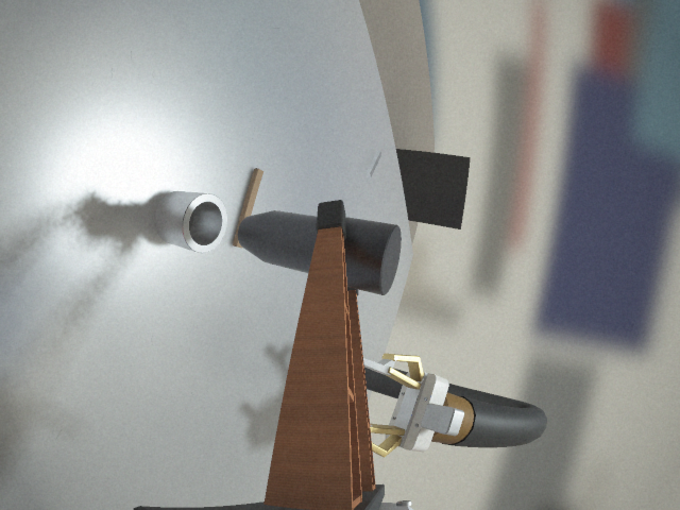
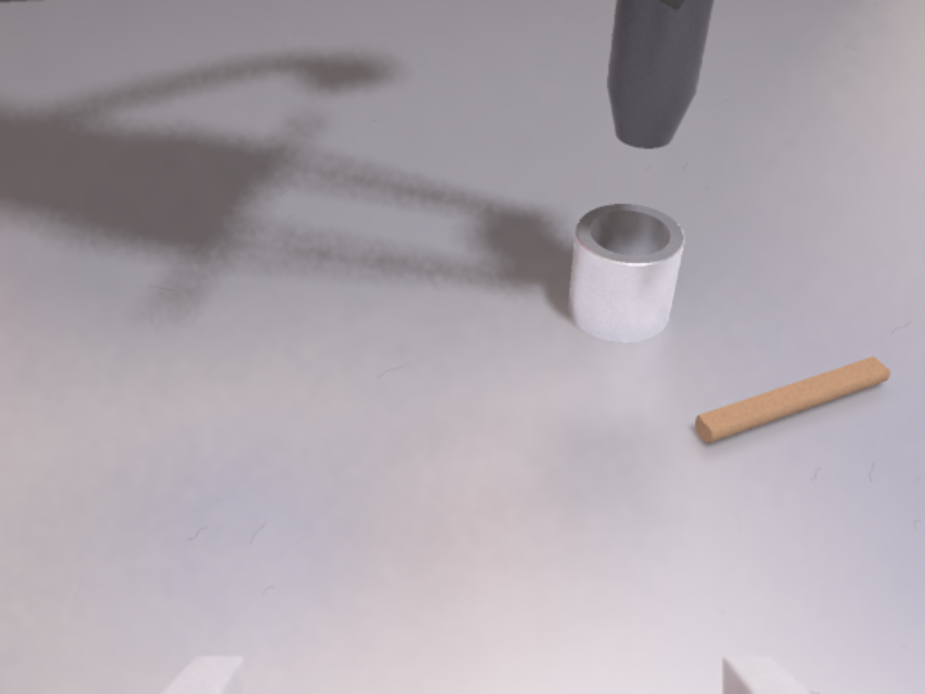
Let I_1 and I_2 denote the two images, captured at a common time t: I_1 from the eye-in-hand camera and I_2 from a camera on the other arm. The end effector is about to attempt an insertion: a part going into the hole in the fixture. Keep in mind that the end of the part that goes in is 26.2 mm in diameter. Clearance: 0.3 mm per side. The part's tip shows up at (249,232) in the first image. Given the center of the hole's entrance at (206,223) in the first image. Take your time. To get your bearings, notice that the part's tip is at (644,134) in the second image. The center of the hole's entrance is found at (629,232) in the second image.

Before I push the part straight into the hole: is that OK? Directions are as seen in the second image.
Yes. It's lined up and straight, so push it straight in.
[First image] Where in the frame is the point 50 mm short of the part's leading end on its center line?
(334,249)
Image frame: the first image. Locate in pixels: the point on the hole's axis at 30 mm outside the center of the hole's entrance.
(241,230)
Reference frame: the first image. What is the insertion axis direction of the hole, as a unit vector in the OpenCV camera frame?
[-0.90, -0.19, 0.38]
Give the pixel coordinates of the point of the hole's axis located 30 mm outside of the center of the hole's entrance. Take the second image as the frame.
(641,151)
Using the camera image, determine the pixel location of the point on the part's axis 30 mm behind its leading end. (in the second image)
(658,38)
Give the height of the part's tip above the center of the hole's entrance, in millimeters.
35.8 mm
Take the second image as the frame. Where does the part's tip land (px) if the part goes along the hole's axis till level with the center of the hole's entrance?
(629,232)
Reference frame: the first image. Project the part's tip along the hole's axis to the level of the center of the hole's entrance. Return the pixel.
(206,223)
